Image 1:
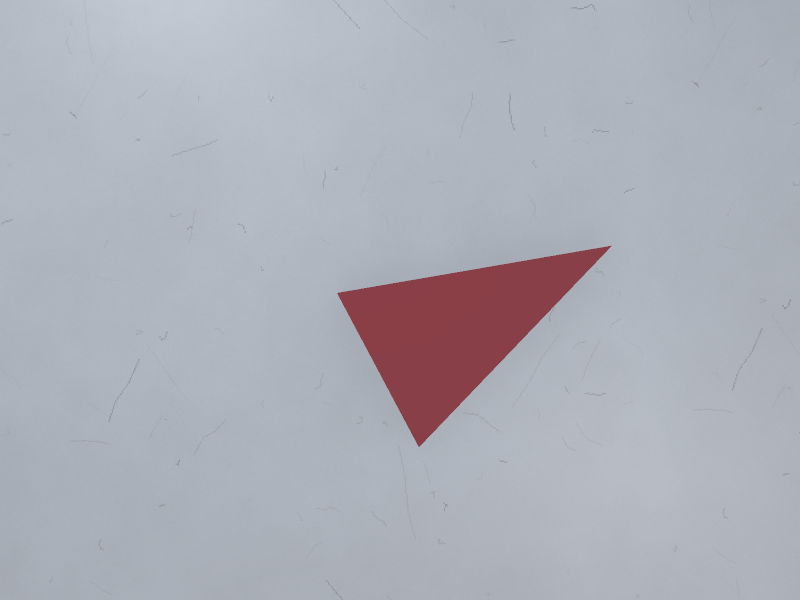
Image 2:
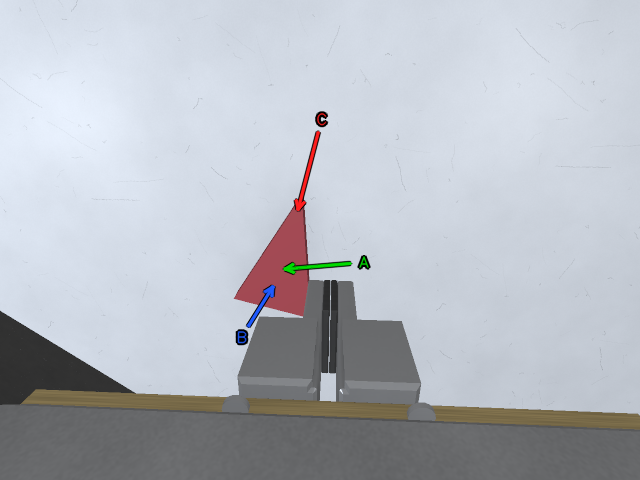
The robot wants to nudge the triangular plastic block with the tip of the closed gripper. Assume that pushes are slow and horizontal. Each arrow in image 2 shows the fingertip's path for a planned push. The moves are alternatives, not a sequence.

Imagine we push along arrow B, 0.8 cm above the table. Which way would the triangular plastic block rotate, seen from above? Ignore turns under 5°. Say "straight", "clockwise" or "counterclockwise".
straight

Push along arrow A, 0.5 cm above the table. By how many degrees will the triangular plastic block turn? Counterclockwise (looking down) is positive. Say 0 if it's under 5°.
0
